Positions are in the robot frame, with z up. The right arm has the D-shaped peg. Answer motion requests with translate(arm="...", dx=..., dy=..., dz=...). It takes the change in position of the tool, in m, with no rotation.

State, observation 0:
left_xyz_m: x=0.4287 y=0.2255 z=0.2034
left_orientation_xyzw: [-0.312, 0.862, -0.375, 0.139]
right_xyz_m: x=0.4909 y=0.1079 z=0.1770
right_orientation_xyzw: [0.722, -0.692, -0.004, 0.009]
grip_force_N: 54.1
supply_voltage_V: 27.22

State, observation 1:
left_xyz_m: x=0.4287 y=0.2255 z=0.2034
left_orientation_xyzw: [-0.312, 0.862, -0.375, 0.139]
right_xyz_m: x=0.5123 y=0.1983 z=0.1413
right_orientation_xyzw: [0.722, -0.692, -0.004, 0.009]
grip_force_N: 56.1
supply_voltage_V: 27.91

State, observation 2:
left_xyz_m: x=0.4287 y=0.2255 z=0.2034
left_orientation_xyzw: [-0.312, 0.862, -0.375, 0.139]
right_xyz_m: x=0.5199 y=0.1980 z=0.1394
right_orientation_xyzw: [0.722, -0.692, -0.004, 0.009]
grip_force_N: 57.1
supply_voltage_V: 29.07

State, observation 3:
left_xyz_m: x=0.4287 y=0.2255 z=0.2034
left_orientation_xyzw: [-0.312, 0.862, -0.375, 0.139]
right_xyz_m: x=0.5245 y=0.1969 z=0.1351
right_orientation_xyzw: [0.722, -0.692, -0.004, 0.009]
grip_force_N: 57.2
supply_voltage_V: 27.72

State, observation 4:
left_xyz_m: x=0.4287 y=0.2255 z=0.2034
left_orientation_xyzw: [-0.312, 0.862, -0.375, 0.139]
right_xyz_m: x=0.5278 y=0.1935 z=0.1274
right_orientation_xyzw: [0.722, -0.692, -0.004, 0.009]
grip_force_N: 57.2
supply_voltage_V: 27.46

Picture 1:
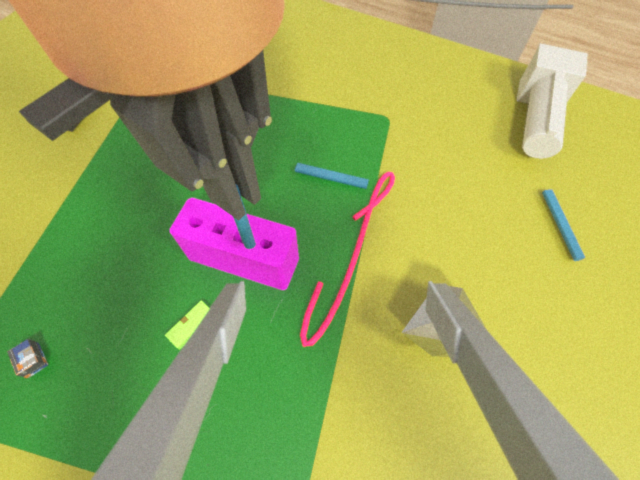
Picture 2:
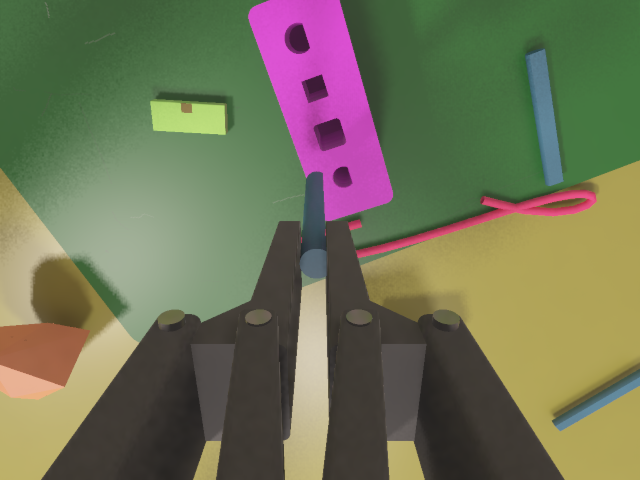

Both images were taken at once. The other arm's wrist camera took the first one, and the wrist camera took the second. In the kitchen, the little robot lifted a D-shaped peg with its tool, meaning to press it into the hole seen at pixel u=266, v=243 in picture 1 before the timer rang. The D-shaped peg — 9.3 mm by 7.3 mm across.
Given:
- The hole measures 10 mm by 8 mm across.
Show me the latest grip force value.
57.2 N
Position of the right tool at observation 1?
x=0.5123 y=0.1983 z=0.1413
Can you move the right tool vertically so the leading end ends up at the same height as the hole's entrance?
translate(arm="right", dx=0.0000, dy=0.0000, dz=-0.0153)
